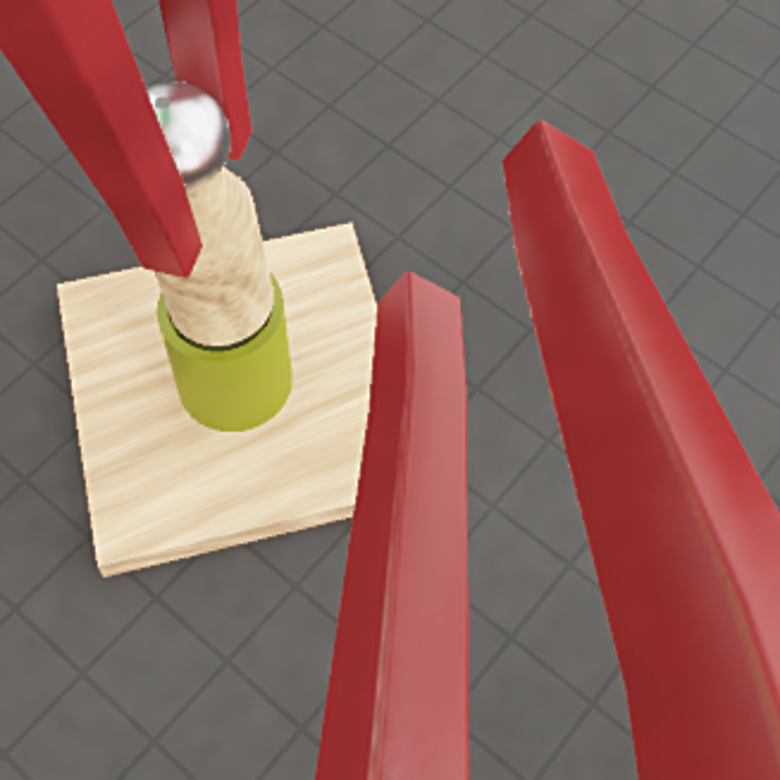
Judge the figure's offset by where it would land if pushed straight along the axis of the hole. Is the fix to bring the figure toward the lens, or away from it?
Away from the lens, 1.9 mm.
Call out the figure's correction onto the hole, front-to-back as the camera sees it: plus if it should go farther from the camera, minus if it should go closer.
+1.9 mm
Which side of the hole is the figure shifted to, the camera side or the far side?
The camera side, 1.9 mm.
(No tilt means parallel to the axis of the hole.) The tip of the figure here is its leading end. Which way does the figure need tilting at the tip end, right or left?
Left
